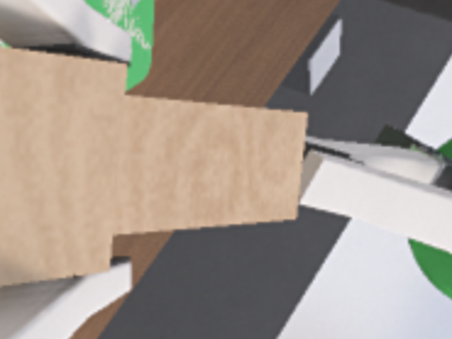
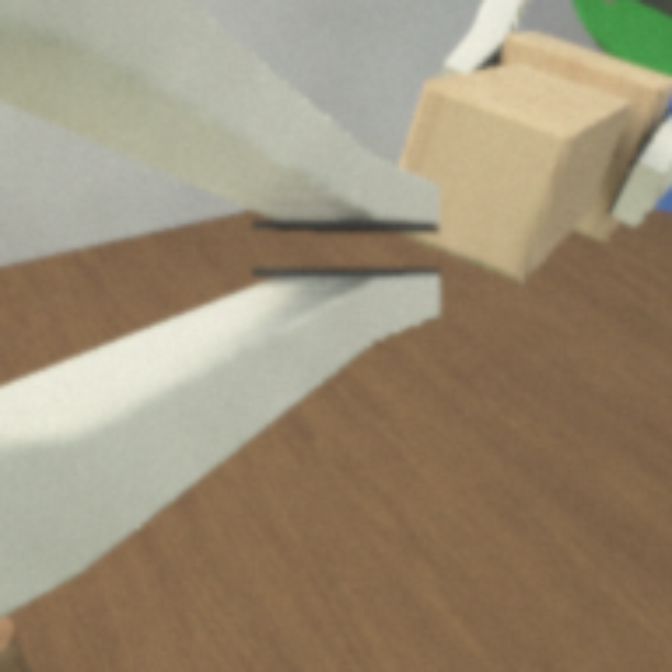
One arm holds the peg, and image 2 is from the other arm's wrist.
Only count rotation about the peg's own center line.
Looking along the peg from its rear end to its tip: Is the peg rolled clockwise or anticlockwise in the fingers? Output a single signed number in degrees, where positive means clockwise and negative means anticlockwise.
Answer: +7
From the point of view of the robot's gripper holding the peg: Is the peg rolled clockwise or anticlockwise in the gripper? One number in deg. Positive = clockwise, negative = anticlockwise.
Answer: +7
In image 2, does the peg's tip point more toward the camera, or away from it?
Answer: toward
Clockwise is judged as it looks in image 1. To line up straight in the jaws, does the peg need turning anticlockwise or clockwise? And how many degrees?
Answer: anticlockwise, 7°
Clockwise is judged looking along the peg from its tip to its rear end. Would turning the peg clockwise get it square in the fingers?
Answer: yes
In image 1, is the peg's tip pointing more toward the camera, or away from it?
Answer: away
